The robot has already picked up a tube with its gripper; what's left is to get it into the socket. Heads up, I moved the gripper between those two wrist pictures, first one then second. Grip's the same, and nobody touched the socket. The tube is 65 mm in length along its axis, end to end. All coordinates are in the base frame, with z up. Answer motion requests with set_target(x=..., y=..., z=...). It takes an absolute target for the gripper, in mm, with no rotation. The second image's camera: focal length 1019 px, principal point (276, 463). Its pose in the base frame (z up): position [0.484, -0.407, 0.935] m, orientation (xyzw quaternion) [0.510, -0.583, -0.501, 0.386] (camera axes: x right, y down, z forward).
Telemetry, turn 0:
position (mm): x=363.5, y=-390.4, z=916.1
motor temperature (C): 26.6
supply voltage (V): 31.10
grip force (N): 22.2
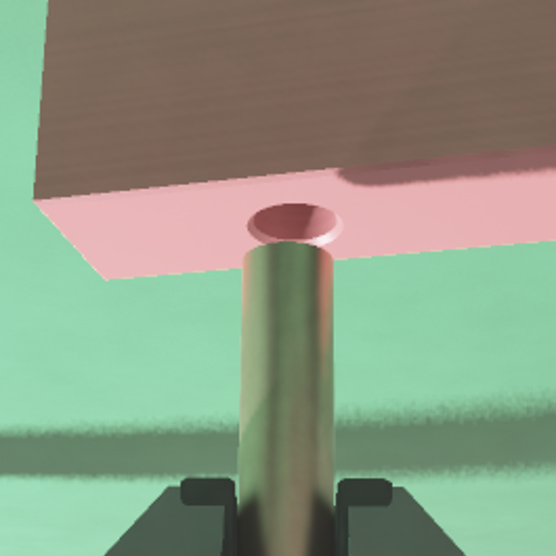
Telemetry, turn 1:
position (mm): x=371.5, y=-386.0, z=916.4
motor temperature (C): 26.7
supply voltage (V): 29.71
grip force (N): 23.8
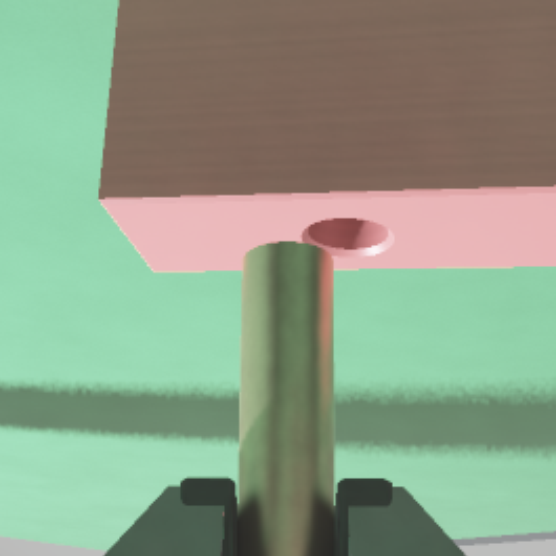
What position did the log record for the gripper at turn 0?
x=363.5, y=-390.4, z=916.1
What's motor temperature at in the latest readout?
26.7 C
